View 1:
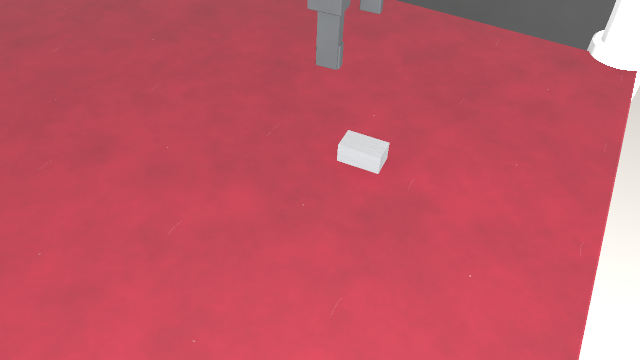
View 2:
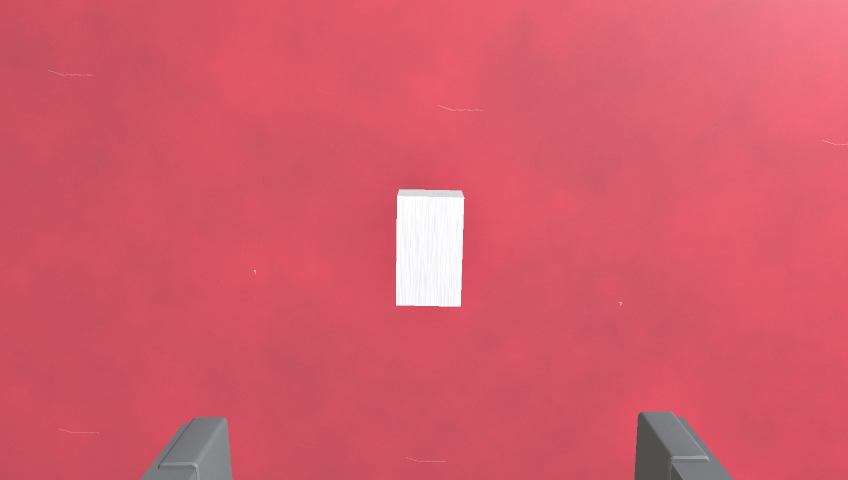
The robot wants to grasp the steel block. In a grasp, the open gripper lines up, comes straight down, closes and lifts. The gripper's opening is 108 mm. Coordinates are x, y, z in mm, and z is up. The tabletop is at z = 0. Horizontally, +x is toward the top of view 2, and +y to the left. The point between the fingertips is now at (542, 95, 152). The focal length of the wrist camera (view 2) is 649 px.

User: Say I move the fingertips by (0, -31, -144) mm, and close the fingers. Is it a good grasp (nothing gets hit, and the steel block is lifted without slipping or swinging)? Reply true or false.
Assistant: false

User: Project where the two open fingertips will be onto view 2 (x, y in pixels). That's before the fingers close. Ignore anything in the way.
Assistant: (383, 297) and (606, 294)

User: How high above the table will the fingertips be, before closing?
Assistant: 8 mm

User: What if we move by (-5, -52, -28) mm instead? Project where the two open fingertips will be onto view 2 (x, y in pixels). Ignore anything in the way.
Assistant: (424, 422) and (773, 417)

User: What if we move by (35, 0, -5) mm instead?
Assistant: (228, 324) and (638, 319)

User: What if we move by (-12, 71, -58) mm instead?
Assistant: (85, 398) and (385, 394)

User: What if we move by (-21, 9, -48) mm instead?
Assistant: (248, 437) and (560, 433)

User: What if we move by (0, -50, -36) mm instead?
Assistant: (419, 397) and (757, 392)
